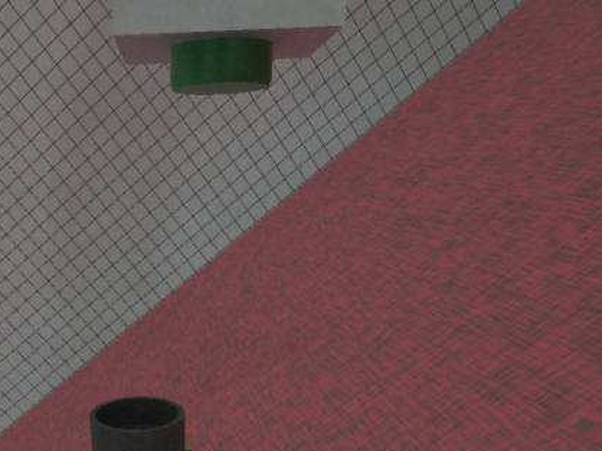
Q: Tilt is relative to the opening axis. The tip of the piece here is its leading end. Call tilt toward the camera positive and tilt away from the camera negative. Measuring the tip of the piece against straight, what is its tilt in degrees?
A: +2°
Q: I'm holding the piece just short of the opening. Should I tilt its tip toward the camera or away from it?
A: Away from the camera.
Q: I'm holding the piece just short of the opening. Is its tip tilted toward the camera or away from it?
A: Toward the camera.
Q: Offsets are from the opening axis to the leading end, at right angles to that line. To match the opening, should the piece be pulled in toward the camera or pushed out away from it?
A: Pulled in
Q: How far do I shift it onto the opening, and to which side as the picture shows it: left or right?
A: 17.2 mm to the left
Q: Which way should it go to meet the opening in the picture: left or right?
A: Left
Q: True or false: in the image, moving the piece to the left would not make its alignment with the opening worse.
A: True
